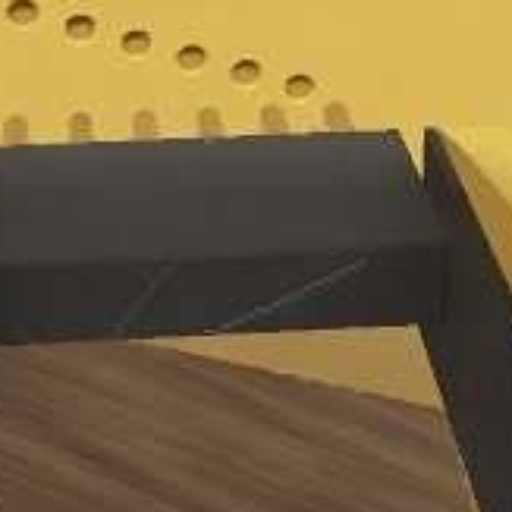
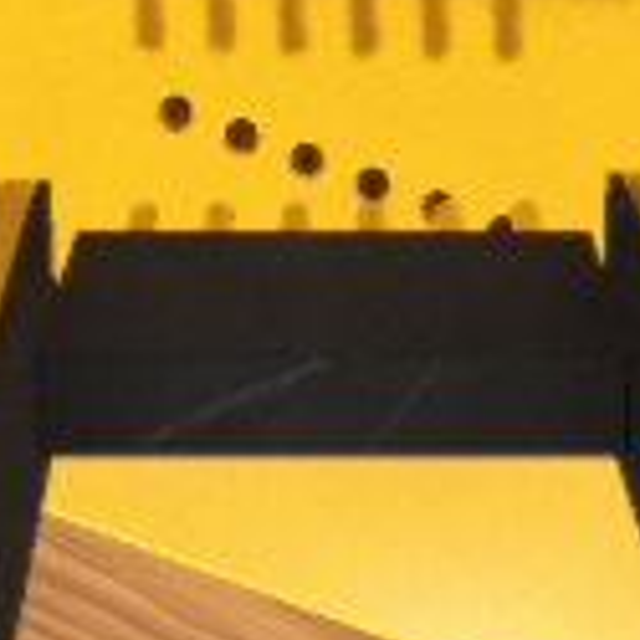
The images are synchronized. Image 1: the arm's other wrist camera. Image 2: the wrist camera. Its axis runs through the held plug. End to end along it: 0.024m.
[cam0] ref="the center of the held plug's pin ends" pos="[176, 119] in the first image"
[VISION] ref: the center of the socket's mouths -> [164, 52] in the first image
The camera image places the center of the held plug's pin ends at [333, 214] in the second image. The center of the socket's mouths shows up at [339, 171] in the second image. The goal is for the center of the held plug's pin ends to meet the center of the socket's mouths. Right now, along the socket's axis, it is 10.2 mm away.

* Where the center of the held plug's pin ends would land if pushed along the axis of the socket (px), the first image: [165, 52]
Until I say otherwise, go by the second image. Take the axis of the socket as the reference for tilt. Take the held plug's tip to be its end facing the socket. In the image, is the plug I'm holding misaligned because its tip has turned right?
No
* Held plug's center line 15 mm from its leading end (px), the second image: [332, 323]
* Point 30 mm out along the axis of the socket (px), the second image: [322, 327]
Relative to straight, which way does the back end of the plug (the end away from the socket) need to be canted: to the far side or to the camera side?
Camera side
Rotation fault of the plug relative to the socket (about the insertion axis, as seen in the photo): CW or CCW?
CCW
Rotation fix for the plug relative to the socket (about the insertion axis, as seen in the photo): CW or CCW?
CW
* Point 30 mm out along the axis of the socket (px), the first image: [204, 286]
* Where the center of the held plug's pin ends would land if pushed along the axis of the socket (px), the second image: [338, 171]
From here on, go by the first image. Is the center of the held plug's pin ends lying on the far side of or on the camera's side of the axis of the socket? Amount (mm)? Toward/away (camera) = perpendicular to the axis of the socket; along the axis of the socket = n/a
0.1 mm to the far side
